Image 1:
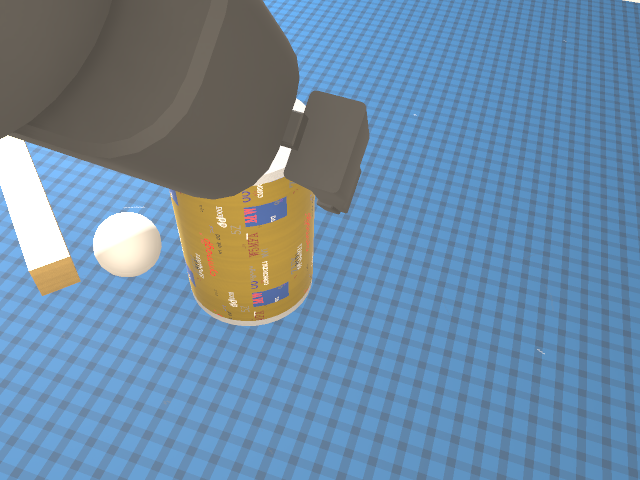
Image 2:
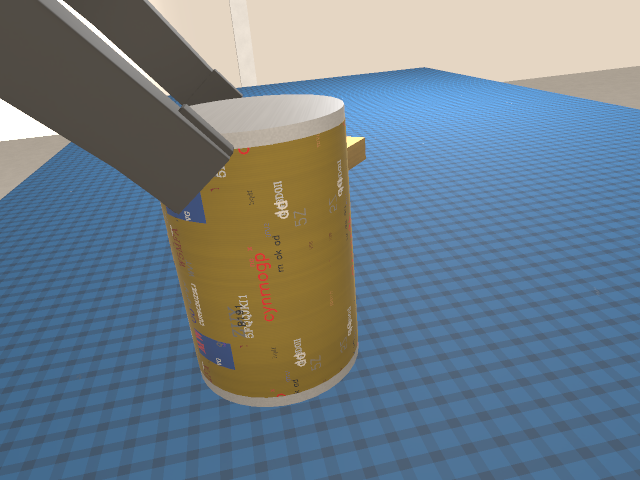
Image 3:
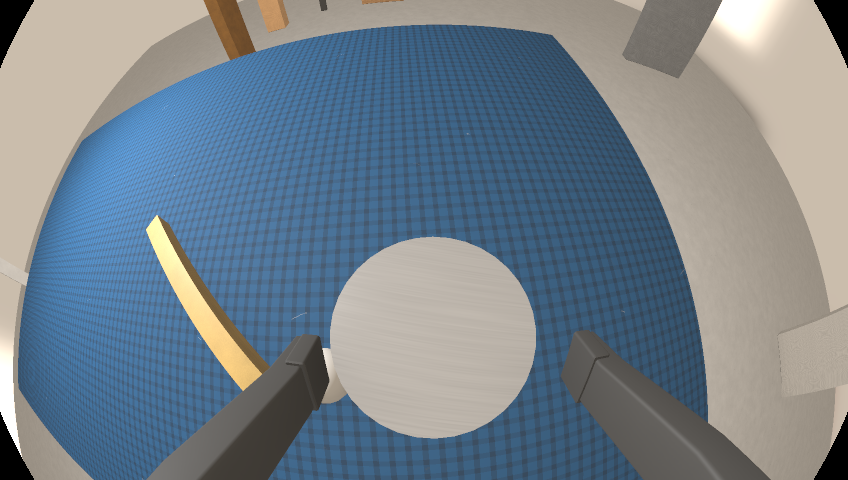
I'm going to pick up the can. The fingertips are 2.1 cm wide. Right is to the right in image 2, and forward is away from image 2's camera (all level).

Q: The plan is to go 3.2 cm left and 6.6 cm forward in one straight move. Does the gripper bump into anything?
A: Yes
